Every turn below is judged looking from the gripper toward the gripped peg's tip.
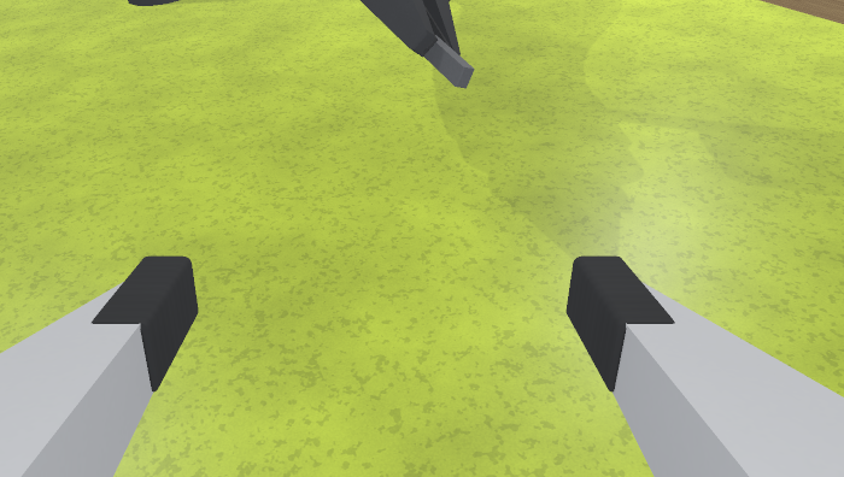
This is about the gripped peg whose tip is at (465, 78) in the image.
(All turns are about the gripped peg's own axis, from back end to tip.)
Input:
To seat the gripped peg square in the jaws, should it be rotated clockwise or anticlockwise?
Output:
Anticlockwise
